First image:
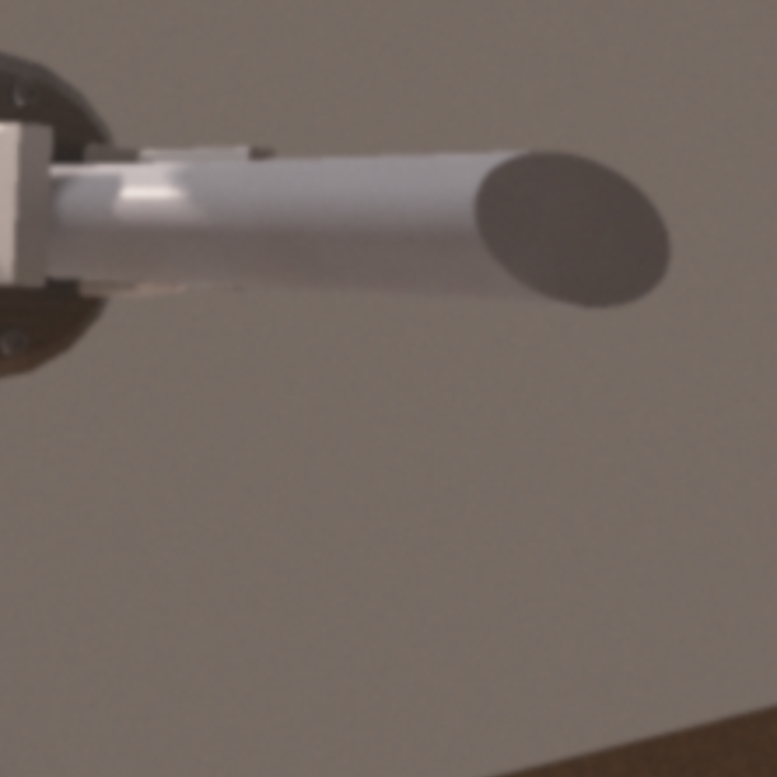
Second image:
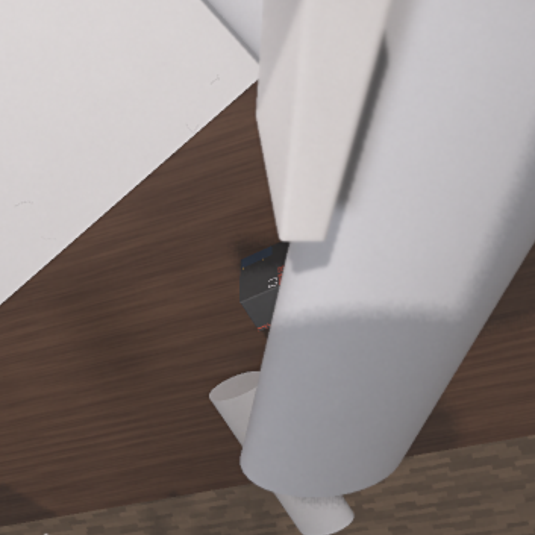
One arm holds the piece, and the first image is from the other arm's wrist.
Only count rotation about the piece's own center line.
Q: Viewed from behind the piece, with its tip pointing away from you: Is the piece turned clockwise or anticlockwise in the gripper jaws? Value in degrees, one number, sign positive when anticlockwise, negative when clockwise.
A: 8.0
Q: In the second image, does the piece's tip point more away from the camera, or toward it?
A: Away
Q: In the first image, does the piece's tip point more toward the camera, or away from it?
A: Toward
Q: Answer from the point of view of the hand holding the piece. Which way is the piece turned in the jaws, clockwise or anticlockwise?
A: Anticlockwise
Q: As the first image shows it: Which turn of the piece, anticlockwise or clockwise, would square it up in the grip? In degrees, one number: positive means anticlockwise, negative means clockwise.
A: 8.0
